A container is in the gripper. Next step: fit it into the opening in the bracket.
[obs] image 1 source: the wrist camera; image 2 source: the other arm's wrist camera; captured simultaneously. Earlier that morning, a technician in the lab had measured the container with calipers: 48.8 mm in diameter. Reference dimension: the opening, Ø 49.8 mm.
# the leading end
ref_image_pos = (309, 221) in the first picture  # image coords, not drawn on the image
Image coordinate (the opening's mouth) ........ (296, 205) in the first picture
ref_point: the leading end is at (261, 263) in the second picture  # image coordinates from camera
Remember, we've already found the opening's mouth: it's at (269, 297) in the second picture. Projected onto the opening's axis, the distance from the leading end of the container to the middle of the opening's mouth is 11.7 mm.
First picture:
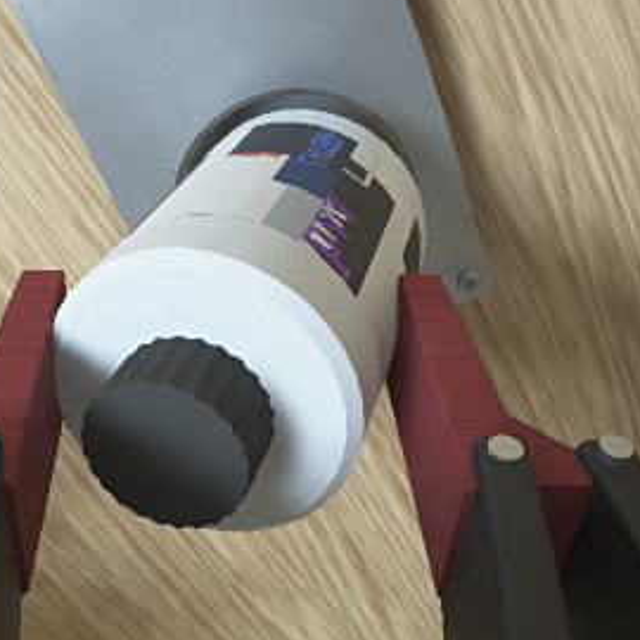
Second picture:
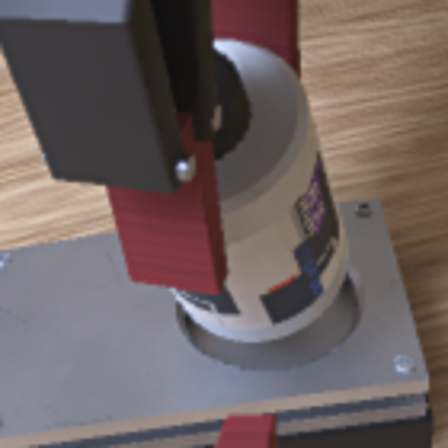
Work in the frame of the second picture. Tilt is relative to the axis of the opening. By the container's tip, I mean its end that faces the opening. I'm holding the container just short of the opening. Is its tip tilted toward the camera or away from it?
Away from the camera.

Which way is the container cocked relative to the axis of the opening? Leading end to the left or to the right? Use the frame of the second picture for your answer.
Right

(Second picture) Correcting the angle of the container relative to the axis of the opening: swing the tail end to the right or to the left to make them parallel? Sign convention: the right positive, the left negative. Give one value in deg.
+9

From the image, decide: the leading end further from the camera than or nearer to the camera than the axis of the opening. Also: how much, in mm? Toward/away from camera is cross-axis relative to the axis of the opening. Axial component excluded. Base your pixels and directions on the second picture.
Further, 2.3 mm
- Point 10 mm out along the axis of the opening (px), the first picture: (300, 226)
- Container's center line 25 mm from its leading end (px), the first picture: (278, 272)
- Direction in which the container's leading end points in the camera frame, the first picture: [0.40, -0.50, 0.77]
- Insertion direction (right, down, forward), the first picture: [0.08, -0.57, 0.82]
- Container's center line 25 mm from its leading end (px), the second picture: (241, 220)
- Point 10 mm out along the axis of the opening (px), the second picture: (267, 273)
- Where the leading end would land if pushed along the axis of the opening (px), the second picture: (264, 292)
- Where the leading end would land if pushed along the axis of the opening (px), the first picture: (304, 196)

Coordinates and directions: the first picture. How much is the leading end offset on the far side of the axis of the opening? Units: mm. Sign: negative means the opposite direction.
-1.7

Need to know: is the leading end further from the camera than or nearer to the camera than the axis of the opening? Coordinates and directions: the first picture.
Nearer
